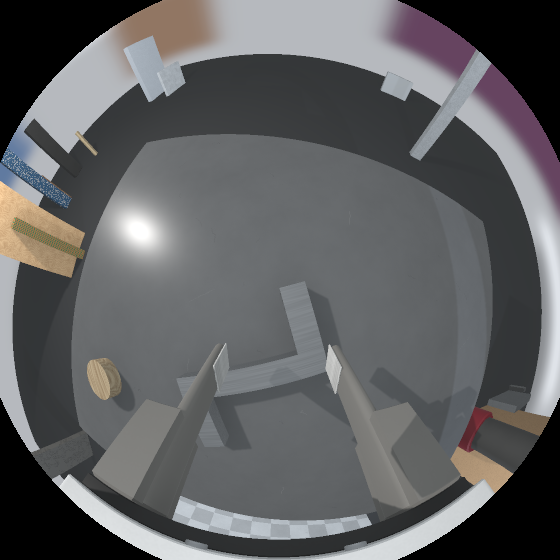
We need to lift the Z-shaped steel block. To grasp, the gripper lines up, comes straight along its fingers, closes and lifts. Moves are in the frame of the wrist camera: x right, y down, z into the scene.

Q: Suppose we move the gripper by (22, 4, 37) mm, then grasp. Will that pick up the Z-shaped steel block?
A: No
